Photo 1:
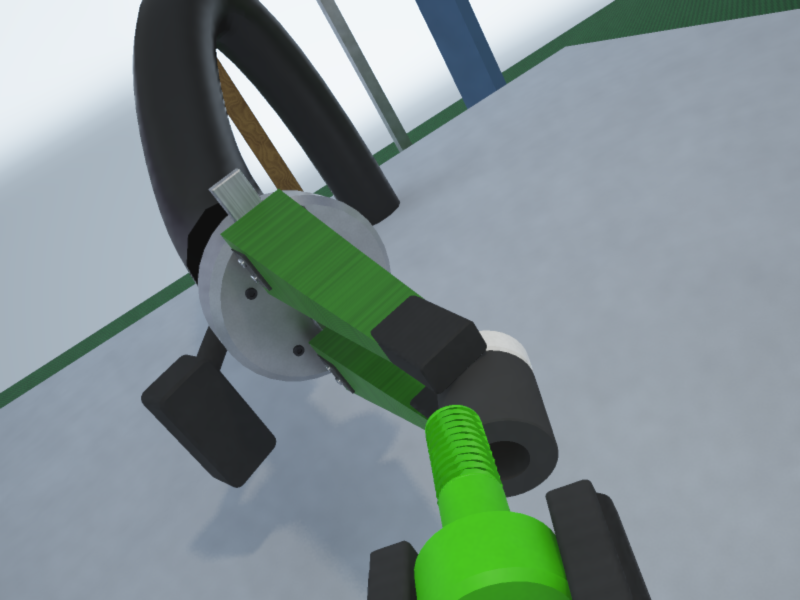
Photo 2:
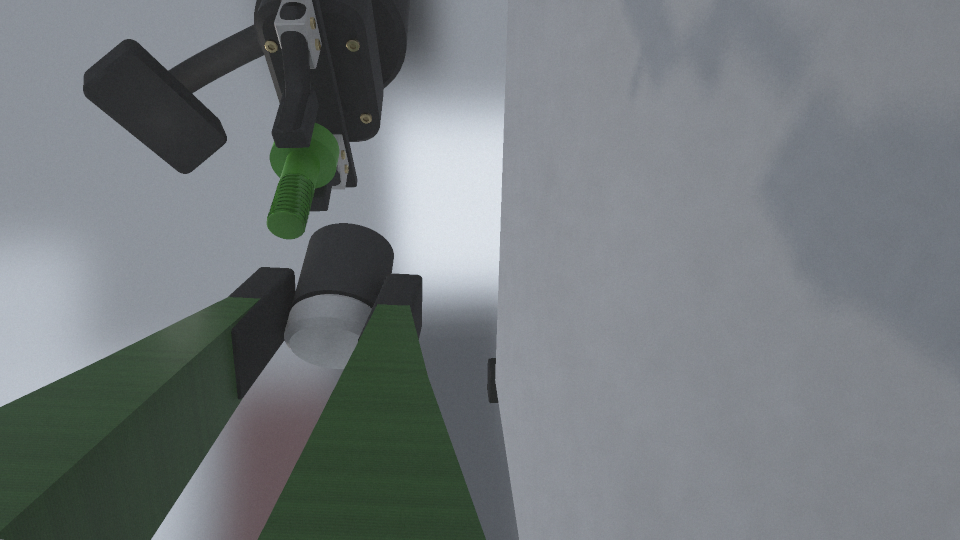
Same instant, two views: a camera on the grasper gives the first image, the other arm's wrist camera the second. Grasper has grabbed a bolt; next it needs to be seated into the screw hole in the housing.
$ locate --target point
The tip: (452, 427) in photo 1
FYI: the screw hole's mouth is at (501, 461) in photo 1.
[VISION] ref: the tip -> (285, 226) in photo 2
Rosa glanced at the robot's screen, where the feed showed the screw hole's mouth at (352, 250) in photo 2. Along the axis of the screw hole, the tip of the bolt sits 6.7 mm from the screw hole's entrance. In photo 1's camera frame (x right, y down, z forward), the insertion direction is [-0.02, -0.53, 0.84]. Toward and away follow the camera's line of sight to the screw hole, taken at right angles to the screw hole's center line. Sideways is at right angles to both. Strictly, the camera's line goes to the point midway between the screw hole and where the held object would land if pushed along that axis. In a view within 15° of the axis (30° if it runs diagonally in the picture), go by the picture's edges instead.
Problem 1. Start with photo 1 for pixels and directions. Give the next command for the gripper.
Tilt the bolt's back end 5° to the left and 5° further from the camera, pivoting on its tip. Move the bolt 9.0 mm to the right and 19.5 mm further from the camera. Then push it straight in.
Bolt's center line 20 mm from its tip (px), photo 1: (471, 499)
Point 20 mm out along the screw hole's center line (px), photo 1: (518, 537)
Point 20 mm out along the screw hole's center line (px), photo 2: (361, 205)
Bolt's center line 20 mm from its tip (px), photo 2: (296, 187)
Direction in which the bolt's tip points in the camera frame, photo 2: [0.06, 0.71, -0.70]
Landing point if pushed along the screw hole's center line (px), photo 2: (280, 242)
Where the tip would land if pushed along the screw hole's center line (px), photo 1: (449, 404)
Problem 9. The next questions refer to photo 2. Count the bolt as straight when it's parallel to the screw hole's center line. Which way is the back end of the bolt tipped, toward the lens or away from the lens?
Away from the lens
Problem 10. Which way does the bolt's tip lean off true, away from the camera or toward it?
Toward
